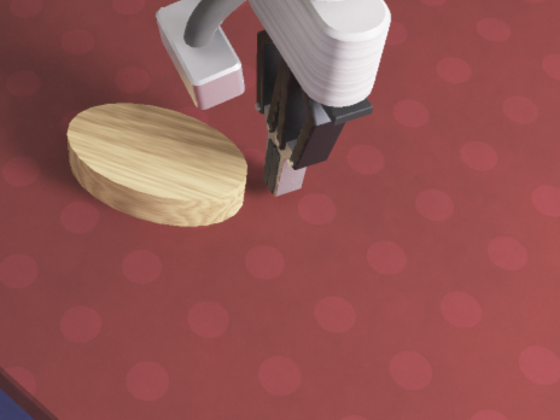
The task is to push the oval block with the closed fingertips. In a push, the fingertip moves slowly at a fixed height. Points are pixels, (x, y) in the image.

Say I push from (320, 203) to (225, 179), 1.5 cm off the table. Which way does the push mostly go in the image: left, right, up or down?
left

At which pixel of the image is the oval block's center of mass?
(155, 163)

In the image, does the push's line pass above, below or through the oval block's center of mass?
Through it

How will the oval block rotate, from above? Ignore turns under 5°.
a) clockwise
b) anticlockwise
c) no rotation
c
